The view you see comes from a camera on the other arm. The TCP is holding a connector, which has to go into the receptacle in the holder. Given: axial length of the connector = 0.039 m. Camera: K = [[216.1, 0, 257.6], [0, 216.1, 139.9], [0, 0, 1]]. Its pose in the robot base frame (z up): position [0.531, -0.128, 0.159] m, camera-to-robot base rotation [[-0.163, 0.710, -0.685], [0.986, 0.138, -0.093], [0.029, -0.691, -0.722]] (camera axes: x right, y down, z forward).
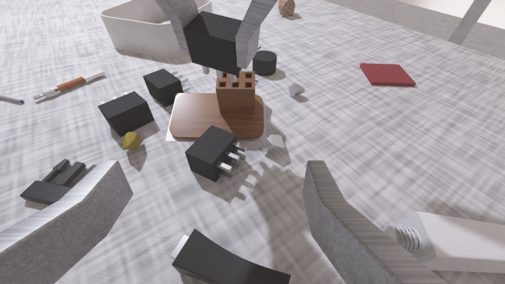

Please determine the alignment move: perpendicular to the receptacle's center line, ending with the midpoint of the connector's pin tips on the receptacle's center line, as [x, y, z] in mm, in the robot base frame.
[-14.8, 5.8, 3.3]
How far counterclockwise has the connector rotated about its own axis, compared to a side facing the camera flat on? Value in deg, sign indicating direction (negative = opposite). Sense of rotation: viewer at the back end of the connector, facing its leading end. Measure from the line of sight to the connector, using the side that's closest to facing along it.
-32
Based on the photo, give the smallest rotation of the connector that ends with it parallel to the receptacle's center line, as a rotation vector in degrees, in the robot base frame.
[-1, 2, 0]
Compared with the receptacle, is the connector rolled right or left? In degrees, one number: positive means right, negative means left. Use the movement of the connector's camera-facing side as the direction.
-22
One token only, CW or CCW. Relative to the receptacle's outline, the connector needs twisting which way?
CCW
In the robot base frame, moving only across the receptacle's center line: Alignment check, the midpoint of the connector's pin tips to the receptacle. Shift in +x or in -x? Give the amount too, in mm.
-x, 15 mm
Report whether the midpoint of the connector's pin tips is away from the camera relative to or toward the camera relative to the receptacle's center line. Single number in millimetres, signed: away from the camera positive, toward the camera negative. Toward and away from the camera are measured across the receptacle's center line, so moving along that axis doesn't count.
-13
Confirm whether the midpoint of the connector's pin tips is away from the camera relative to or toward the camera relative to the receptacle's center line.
Toward
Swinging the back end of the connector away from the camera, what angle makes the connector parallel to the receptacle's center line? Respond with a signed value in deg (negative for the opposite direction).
-2
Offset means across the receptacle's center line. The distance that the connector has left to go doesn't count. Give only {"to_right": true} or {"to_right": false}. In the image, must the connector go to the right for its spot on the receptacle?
{"to_right": true}
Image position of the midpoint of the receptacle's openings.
[235, 79]
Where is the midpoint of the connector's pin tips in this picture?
[223, 72]
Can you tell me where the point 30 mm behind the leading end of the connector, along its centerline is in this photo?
[218, 37]
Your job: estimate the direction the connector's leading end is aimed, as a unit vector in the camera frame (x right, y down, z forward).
[-0.02, 0.54, 0.84]
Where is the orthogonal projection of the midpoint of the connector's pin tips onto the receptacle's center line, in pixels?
[234, 60]
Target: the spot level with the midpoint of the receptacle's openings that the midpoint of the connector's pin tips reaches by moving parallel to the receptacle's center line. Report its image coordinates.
[225, 90]
